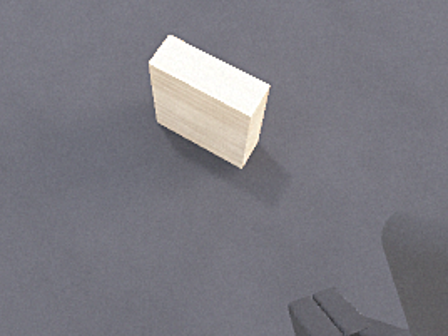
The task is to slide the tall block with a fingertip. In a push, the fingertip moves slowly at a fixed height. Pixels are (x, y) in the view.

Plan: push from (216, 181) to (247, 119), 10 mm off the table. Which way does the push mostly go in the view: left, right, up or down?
up

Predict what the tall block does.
It slides, and turns counterclockwise by about 50° (seen from above).
